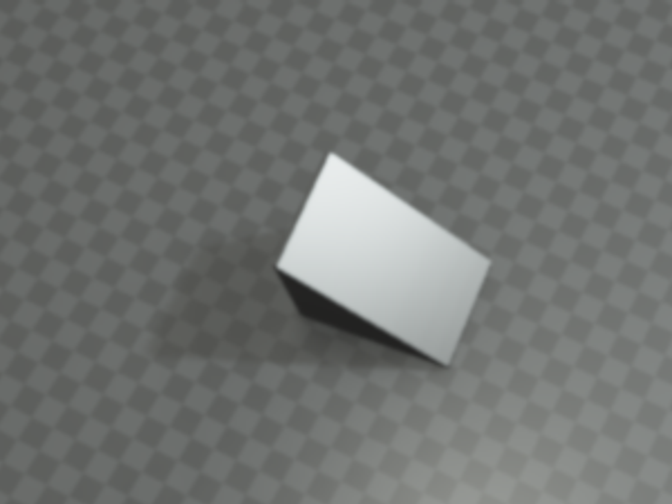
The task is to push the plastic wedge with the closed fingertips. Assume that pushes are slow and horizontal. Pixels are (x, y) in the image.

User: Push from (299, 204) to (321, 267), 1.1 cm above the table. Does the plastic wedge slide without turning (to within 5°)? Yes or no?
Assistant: No
